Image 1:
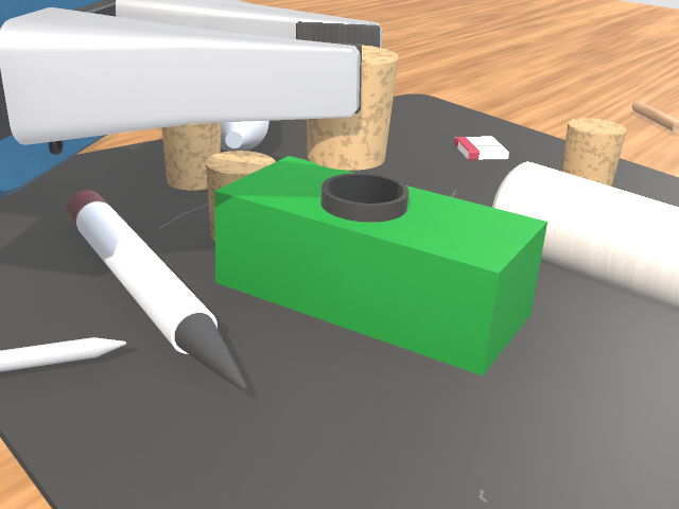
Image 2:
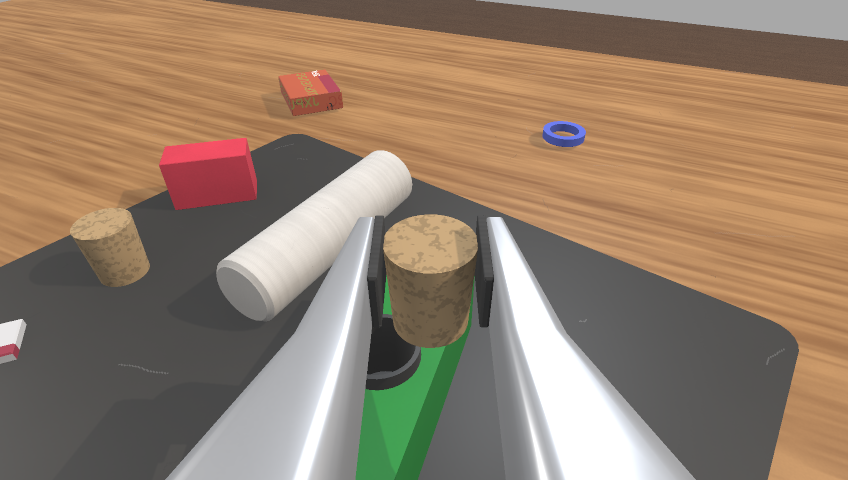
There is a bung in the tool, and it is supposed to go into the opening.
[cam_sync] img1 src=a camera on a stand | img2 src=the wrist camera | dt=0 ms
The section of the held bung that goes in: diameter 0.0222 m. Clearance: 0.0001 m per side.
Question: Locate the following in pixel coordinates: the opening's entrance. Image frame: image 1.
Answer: (365, 188)

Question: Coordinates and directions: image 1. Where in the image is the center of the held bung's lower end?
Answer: (345, 156)

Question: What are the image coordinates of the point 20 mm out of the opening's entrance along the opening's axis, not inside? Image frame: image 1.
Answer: (370, 121)

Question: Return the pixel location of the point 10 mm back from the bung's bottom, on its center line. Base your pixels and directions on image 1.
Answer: (348, 120)

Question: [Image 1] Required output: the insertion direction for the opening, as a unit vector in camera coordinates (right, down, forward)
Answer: [-0.05, 0.90, 0.44]

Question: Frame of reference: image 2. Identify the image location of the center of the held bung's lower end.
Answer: (430, 318)

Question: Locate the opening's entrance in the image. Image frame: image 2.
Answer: (378, 344)

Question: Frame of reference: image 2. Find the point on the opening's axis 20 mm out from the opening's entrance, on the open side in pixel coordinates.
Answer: (374, 296)

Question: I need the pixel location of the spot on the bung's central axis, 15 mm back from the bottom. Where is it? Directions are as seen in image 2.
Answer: (430, 278)

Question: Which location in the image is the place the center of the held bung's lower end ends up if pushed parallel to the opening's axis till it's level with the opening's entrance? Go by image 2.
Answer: (430, 352)

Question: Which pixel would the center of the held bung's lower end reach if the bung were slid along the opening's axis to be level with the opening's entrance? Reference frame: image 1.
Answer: (342, 206)

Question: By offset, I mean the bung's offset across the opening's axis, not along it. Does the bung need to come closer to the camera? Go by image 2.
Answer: No.
